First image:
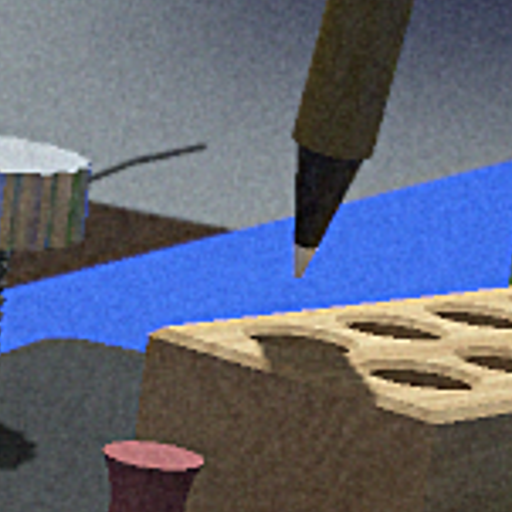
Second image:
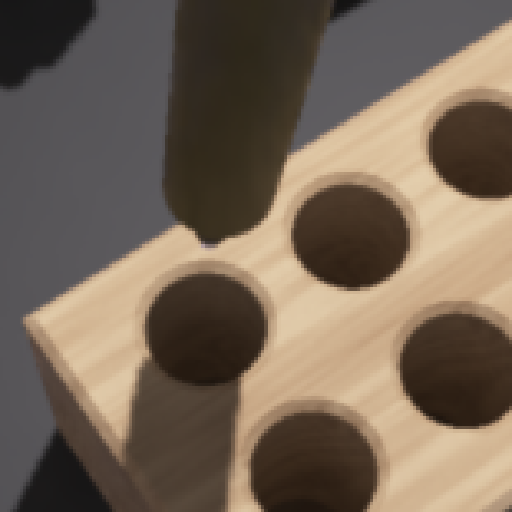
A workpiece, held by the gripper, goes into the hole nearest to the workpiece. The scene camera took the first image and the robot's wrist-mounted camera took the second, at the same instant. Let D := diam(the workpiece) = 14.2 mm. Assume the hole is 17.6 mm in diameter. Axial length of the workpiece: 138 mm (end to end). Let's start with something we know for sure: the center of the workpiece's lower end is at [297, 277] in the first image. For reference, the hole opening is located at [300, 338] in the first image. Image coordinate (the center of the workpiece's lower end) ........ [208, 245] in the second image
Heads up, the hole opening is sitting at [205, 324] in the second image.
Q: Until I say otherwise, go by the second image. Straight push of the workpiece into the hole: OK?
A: No. Tilt the workpiece's upper end 4 degrees to the left and 8 degrees further from the camera, pivoting on its leading end. Shift the workpiece 8 mm nearer to the camera. Then push it straight in.
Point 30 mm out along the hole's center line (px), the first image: [324, 164]
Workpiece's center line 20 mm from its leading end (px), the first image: [326, 167]
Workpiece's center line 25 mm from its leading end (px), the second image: [220, 181]
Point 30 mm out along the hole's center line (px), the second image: [201, 228]
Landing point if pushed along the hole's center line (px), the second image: [209, 272]
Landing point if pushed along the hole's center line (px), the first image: [290, 327]
